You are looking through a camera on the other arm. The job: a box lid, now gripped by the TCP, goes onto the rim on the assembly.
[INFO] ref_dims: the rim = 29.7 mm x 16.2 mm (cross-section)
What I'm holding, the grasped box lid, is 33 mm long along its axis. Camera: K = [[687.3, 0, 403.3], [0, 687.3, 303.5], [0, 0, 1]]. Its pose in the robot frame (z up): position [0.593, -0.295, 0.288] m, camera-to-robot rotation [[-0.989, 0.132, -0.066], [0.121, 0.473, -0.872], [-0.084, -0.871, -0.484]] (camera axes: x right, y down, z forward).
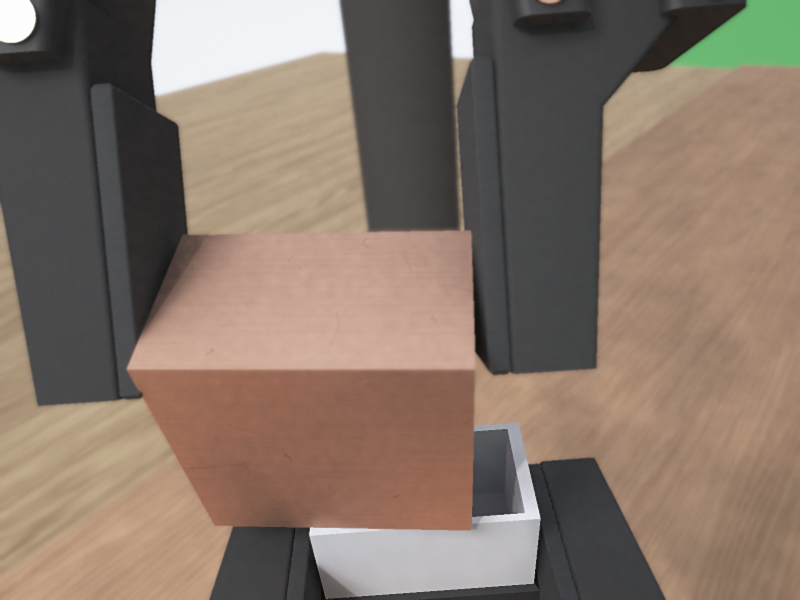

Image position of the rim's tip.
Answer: (420, 475)

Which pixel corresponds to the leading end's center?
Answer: (349, 461)

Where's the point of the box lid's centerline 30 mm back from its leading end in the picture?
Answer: (316, 313)

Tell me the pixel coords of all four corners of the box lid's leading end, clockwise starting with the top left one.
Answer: (246, 402), (469, 403), (471, 531), (215, 526)

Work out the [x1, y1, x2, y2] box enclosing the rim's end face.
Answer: [309, 422, 540, 535]

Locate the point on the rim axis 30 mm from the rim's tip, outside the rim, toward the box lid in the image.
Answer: (408, 305)

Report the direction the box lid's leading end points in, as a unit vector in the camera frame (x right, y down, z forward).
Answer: [0.06, 0.69, 0.72]

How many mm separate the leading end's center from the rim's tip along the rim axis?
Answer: 2 mm

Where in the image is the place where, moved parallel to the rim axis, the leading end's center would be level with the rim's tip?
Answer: (350, 468)

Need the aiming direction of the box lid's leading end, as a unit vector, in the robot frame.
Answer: [-0.02, -0.29, -0.96]

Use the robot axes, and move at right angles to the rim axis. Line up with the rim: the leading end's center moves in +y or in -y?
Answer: +y

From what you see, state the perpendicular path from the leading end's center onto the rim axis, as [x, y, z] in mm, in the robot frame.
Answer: [-9.5, 2.9, -0.5]

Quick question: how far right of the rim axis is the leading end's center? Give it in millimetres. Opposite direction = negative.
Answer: -10

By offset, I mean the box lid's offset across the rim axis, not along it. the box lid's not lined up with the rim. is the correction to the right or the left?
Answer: to the right

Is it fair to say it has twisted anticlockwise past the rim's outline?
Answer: No

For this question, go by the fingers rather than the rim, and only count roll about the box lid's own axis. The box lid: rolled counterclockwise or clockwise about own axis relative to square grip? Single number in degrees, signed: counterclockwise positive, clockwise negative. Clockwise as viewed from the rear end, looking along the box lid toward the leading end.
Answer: -5.2

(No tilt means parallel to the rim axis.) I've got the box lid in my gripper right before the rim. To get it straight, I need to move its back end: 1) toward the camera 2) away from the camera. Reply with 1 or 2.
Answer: 2

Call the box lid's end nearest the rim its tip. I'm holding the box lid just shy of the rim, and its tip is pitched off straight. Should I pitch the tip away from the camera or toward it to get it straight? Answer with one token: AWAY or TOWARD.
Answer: TOWARD

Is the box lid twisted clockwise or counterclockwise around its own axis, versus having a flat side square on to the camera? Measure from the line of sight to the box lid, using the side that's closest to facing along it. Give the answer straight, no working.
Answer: clockwise

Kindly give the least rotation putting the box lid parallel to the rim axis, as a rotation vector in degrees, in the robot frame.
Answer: [8, -1, 0]

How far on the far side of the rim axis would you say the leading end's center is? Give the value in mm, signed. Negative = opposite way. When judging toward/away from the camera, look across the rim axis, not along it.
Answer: +3

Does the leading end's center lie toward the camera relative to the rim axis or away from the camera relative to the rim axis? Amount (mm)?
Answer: away, 3 mm

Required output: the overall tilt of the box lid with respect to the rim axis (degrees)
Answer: 7.6°
